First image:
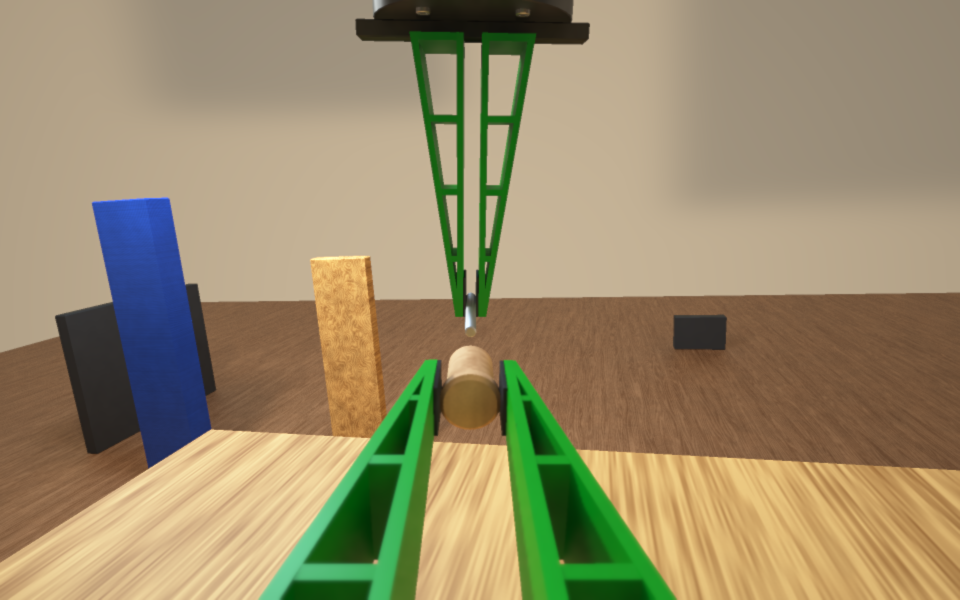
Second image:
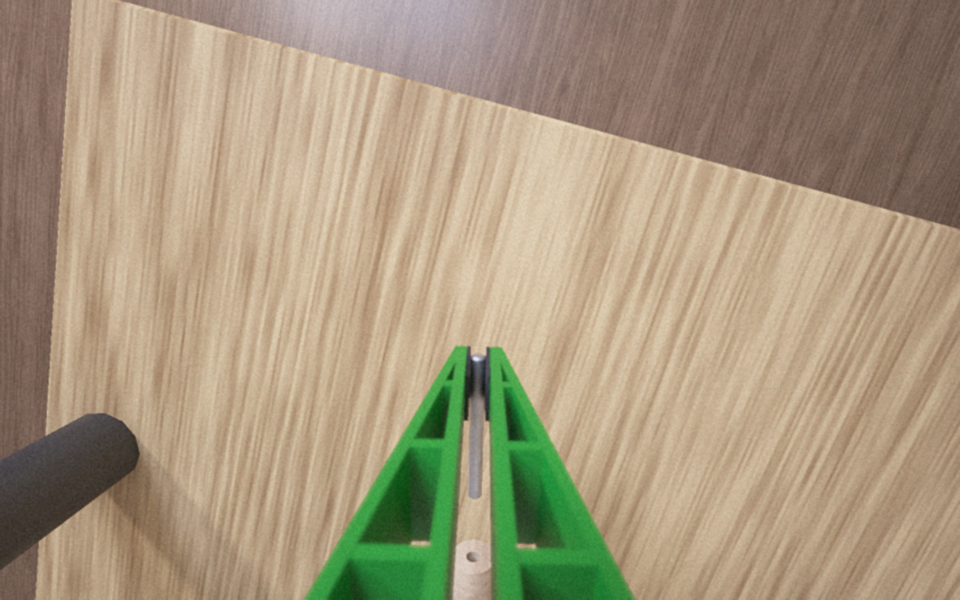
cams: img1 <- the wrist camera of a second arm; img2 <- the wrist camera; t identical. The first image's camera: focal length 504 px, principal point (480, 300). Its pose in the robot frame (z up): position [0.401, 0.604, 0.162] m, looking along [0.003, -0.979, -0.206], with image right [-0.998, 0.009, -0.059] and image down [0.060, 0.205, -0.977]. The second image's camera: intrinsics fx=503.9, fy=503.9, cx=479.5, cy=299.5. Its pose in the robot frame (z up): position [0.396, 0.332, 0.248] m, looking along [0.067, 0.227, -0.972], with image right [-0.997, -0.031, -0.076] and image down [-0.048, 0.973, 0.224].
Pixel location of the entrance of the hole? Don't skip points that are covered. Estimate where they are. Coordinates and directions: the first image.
(470, 366)
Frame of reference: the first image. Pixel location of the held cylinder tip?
(470, 332)
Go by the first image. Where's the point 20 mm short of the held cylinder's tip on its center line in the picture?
(470, 315)
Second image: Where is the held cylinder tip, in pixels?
(474, 495)
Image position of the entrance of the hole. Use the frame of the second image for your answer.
(473, 556)
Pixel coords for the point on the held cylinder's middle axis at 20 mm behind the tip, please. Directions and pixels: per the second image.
(476, 439)
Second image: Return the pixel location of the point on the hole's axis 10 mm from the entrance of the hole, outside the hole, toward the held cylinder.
(474, 531)
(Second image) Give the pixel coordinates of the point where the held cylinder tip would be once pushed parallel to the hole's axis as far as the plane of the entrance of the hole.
(473, 561)
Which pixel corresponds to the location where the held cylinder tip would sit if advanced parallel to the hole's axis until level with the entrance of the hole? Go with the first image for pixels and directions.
(470, 360)
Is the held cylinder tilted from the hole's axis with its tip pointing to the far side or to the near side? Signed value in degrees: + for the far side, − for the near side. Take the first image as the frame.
-0.5
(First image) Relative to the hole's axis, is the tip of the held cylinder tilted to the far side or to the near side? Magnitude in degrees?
0.5° to the near side
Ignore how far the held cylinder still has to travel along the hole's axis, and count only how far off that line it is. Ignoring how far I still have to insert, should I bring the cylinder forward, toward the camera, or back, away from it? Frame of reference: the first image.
I should bring it back.
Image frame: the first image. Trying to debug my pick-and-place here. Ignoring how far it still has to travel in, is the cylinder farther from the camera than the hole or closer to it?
Closer
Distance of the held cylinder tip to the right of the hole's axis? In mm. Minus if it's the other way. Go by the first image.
0
